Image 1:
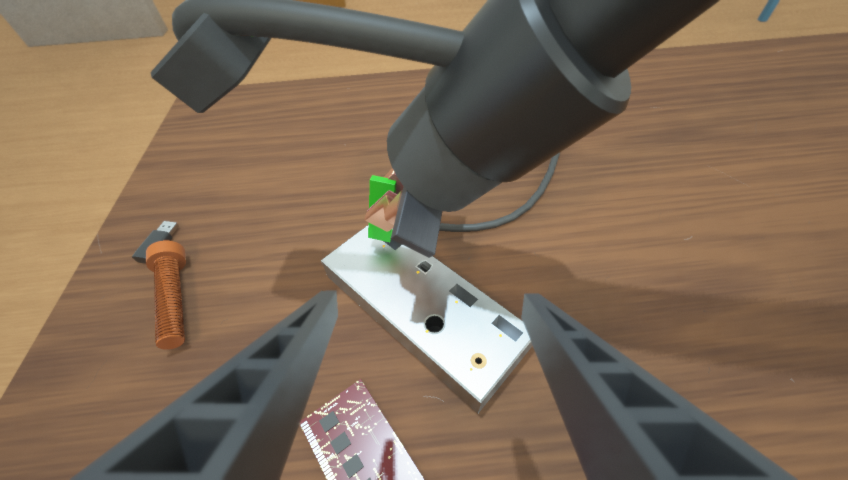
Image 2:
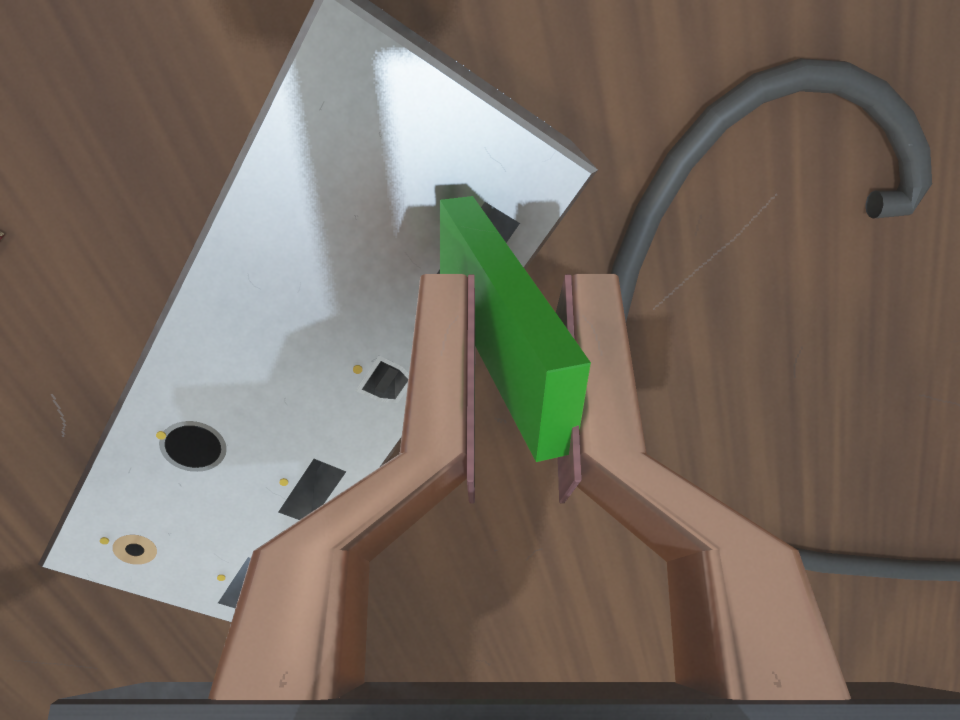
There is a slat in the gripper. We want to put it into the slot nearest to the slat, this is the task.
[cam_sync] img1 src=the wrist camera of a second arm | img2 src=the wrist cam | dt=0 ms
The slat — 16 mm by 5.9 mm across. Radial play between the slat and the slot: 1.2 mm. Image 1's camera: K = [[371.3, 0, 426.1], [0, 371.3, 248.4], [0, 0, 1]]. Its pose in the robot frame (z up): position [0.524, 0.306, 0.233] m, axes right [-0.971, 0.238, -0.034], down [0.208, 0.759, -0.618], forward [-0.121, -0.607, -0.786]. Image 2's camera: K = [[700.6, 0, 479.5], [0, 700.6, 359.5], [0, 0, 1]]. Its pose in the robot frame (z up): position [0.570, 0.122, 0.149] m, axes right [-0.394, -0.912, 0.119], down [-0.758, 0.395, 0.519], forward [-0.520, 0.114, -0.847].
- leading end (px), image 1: (379, 237)
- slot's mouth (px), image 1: (390, 240)
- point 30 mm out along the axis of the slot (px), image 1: (385, 212)
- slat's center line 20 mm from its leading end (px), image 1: (381, 215)
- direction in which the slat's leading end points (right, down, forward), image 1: [-0.13, 0.74, 0.66]
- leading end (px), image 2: (455, 238)
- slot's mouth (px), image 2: (476, 251)
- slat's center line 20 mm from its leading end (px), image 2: (492, 298)
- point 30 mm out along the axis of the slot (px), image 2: (497, 325)
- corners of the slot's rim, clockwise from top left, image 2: (484, 201), (520, 223), (468, 297), (433, 278)
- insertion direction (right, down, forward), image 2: [-0.12, -0.52, 0.85]
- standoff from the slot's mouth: 7.8 mm
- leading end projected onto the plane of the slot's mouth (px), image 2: (451, 223)
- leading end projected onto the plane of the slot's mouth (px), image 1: (381, 244)
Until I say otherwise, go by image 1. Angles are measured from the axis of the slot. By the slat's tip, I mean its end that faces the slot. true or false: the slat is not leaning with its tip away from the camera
true
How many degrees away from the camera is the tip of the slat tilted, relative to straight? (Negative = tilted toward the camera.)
-8.0°
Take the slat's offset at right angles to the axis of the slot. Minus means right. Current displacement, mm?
7.2 mm
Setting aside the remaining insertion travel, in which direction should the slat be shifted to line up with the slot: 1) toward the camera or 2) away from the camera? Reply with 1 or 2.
2
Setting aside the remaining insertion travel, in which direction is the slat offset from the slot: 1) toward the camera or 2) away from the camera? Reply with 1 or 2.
1
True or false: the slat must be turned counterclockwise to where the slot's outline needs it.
False
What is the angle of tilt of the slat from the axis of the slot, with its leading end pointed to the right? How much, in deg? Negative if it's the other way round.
-11.2
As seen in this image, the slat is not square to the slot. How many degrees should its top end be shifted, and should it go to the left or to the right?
11.2 degrees, to the left
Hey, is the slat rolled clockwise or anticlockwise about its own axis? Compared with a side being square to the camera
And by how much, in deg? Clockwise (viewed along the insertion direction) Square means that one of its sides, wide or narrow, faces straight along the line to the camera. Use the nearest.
12.5° clockwise
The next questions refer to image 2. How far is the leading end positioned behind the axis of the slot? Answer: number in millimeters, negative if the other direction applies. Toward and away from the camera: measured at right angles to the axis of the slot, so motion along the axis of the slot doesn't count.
-6.8
